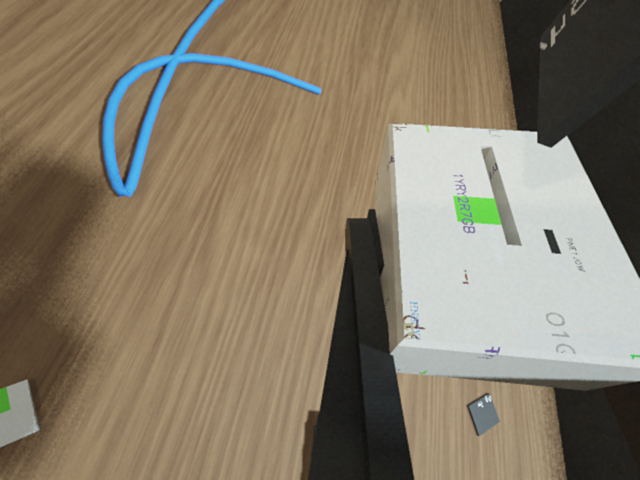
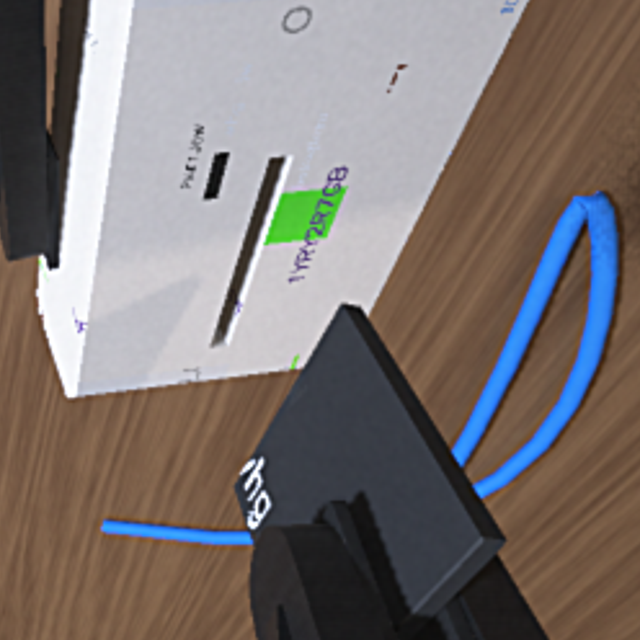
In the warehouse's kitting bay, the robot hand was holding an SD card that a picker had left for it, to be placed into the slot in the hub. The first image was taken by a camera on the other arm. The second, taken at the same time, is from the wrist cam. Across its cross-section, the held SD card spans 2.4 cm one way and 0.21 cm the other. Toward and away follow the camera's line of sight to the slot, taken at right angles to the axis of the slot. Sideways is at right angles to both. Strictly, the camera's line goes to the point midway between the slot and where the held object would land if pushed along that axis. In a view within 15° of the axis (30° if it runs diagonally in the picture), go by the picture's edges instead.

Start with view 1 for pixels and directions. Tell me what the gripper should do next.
Swing the SD card's tail end 12.7° to the left and 2.7° further from the camera, pivoting on its leading end. Roll it 12.3° anticlockwise, as seen from its tail end. Shift the SD card 0.003 m to the right and 0.004 m nearer to the camera. Then push it straight in.

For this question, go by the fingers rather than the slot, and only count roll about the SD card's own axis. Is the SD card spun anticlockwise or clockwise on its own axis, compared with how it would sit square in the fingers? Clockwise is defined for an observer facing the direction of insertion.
clockwise
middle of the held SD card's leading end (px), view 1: (544, 87)
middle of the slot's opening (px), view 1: (498, 190)
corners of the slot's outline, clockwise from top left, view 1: (479, 145), (492, 146), (522, 246), (506, 244)
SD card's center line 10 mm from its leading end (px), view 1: (611, 19)
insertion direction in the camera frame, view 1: [0.00, 0.54, 0.84]
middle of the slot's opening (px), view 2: (246, 262)
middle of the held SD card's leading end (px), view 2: (290, 404)
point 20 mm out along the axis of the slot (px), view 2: (316, 388)
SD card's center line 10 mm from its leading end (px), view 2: (317, 465)
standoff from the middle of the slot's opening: 0.017 m
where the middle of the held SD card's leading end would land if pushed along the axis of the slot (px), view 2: (236, 300)
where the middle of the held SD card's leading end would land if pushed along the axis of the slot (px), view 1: (491, 169)

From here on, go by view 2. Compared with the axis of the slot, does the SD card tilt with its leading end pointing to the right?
yes

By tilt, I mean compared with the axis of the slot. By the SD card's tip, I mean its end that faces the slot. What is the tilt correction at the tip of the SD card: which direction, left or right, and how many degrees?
Left, 1.9°

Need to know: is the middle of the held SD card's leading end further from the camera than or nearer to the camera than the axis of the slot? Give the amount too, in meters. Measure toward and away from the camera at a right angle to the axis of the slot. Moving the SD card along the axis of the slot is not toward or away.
further, 0.004 m

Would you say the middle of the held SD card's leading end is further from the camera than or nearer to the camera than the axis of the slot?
further
